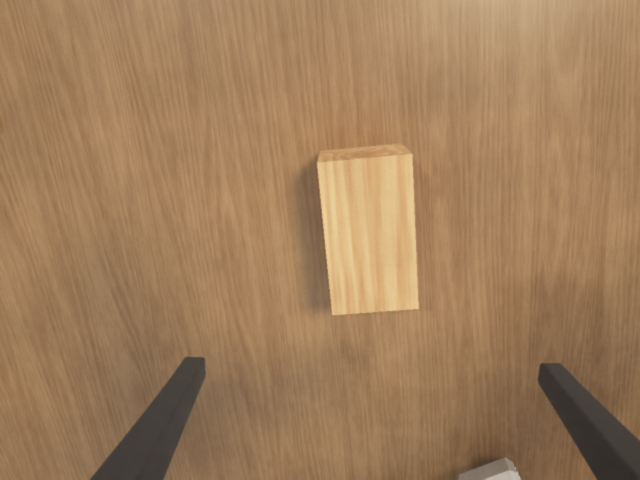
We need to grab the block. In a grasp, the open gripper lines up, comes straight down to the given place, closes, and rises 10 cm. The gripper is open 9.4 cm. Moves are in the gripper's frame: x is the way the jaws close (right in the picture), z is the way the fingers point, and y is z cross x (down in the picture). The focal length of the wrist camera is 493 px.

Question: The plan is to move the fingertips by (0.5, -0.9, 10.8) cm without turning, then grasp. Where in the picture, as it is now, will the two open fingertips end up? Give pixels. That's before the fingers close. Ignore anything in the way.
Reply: (270, 228) and (465, 230)

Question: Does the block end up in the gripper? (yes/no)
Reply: yes
